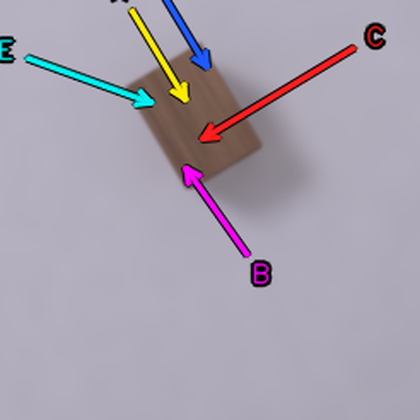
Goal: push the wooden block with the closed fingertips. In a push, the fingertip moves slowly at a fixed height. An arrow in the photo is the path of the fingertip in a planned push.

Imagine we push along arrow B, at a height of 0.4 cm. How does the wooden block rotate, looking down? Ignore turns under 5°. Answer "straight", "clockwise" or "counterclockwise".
clockwise
